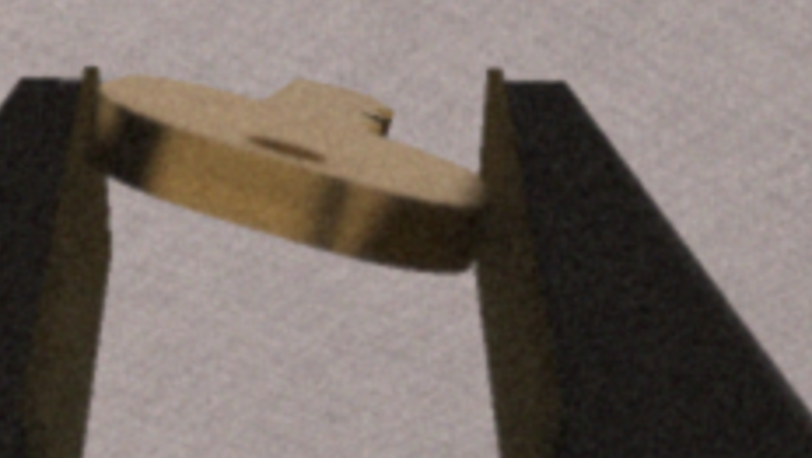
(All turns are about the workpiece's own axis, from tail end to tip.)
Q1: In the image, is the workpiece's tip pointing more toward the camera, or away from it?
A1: away
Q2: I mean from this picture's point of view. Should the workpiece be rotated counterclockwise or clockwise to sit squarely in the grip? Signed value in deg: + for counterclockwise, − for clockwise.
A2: 16
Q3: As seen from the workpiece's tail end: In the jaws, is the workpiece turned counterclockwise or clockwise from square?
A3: clockwise
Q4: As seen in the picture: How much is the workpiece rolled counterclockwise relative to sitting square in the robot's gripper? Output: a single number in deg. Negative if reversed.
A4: -16
